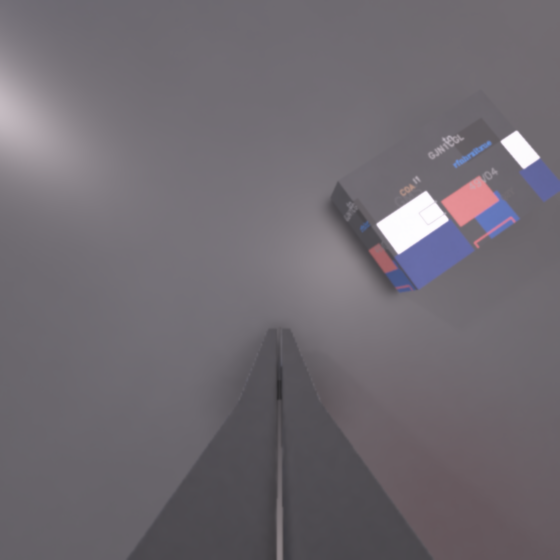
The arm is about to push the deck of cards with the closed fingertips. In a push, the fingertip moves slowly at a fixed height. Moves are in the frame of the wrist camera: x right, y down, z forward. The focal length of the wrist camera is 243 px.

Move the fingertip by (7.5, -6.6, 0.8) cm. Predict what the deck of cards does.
It slides along with almost no turn.
